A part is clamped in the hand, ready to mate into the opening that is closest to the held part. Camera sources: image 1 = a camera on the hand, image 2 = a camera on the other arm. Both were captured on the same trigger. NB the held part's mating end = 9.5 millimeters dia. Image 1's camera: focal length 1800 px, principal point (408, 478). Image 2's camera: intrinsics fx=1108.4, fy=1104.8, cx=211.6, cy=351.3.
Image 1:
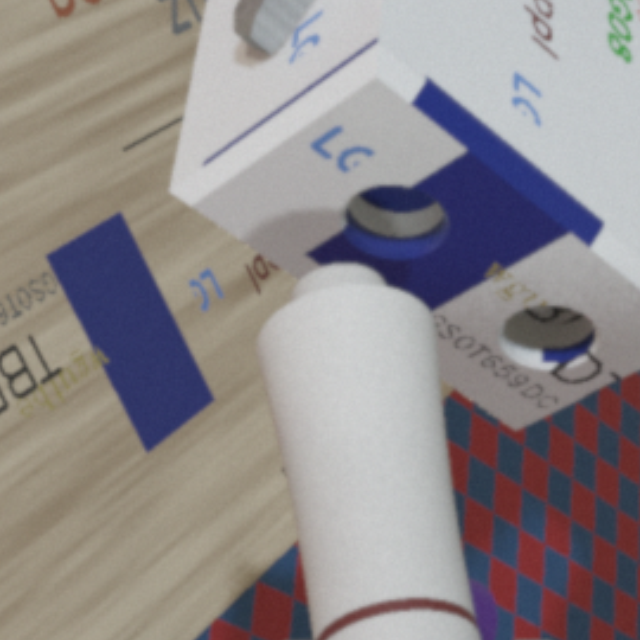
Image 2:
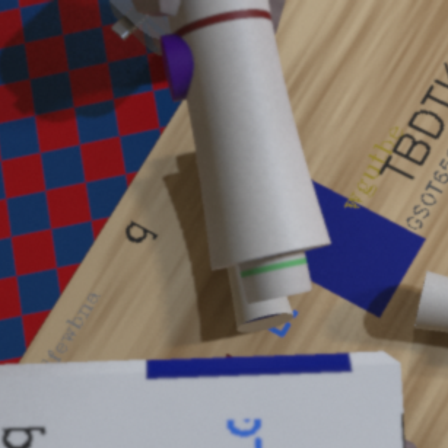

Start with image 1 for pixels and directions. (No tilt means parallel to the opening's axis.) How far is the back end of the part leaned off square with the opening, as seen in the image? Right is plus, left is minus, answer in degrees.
13°
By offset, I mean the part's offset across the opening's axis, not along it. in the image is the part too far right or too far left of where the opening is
too far left
